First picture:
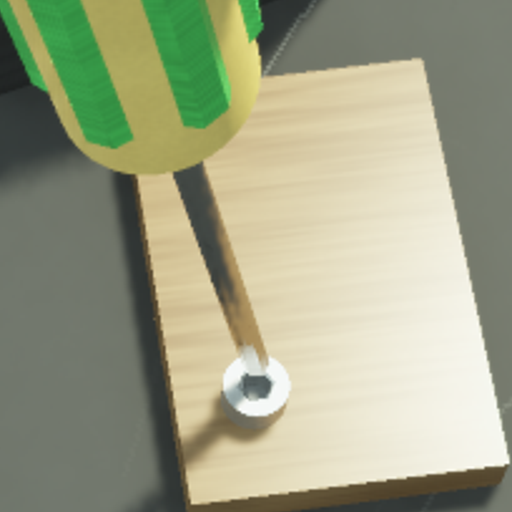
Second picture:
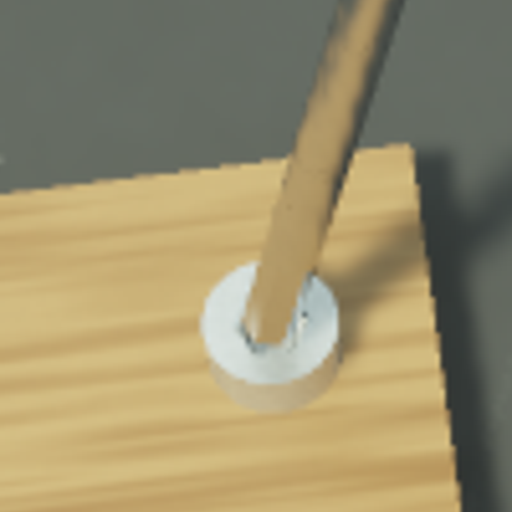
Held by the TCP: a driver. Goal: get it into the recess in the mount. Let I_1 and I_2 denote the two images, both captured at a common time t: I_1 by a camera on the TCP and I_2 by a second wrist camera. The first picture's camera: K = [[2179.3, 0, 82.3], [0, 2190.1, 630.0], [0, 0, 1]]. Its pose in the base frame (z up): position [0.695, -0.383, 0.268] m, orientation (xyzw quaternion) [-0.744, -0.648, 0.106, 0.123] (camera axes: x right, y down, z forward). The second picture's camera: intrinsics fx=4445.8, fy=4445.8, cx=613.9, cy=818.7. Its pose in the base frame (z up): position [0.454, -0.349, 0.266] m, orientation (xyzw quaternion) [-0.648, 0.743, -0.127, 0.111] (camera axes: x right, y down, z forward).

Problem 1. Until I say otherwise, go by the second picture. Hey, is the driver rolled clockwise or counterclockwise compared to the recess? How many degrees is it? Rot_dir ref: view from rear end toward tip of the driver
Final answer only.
8° clockwise
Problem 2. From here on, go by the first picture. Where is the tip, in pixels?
(256, 365)
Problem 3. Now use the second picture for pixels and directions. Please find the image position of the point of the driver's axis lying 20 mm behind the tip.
(317, 168)
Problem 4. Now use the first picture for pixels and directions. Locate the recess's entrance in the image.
(256, 384)
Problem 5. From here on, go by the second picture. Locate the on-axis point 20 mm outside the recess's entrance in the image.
(245, 173)
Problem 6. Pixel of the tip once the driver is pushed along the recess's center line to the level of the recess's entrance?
(272, 342)
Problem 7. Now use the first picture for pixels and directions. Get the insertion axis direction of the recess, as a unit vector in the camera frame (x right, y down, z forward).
[0.00, 0.32, 0.95]
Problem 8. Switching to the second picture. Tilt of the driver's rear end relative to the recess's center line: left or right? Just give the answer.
Right
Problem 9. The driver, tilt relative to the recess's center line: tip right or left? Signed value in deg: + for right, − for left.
-13
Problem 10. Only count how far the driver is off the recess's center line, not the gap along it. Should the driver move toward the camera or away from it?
away
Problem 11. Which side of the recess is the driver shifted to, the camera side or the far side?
The camera side, 1.4 mm.
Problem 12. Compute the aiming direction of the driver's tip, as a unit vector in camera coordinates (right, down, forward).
[-0.21, 0.35, 0.91]
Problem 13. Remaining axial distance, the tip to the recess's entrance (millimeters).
2.7 mm
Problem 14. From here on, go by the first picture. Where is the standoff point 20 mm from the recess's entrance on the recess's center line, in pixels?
(269, 313)
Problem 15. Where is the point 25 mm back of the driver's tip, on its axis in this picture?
(226, 280)
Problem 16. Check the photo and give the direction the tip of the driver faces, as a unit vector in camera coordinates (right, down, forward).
[0.21, 0.29, 0.93]
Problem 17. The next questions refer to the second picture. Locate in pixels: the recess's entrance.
(270, 322)
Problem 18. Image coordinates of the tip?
(268, 323)
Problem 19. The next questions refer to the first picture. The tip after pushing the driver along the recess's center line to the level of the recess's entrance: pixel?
(255, 374)
